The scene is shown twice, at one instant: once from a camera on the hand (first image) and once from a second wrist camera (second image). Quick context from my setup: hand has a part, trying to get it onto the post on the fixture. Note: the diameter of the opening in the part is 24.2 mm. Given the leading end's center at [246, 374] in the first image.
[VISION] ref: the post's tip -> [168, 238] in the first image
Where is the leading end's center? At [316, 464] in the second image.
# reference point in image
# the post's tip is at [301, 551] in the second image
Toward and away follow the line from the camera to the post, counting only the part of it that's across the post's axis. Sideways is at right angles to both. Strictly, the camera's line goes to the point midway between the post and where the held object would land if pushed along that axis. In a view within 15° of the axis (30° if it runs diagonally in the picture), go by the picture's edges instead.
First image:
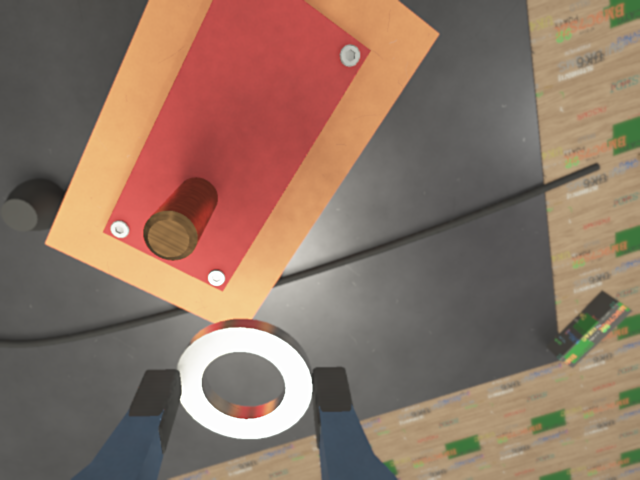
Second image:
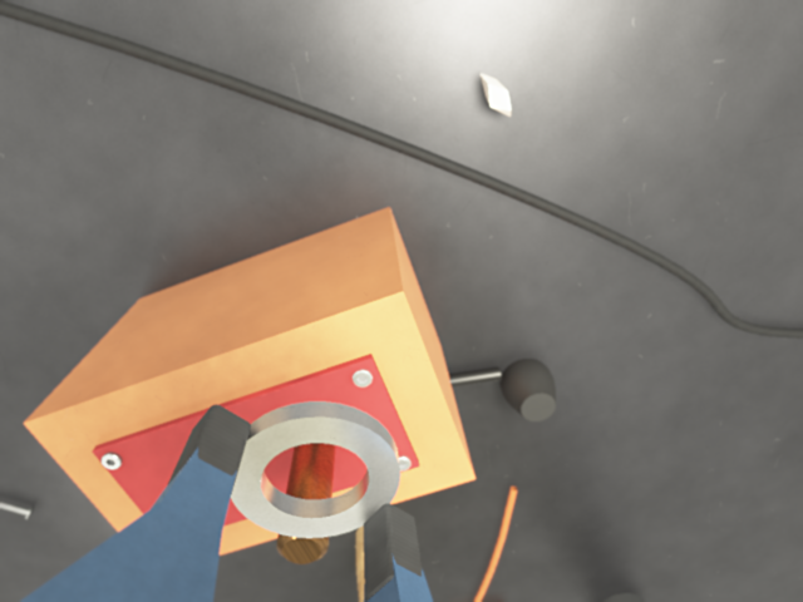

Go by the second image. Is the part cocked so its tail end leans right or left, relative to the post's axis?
right
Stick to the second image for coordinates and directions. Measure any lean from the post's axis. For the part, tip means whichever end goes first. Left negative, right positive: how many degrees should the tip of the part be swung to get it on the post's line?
4.3°
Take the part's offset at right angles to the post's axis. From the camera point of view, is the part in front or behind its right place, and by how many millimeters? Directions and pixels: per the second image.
In front, 43.7 mm
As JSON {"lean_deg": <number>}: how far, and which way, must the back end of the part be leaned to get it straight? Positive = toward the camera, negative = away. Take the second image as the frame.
{"lean_deg": 3.4}
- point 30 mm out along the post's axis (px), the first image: [133, 289]
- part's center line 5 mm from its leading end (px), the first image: [243, 385]
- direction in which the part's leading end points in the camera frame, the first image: [0.02, -0.38, 0.93]
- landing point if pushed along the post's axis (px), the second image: [320, 432]
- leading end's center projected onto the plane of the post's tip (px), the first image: [249, 350]
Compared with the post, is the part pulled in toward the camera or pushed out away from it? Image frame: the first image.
Pushed out
